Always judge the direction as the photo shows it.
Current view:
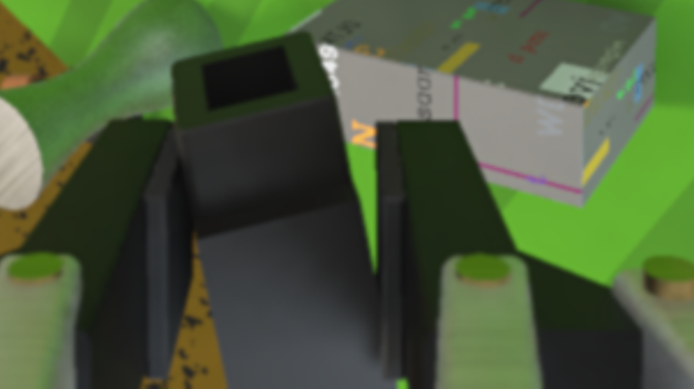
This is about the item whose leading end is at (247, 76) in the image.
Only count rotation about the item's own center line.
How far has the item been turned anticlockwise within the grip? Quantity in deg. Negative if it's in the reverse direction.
9
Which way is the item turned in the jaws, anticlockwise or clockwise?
anticlockwise
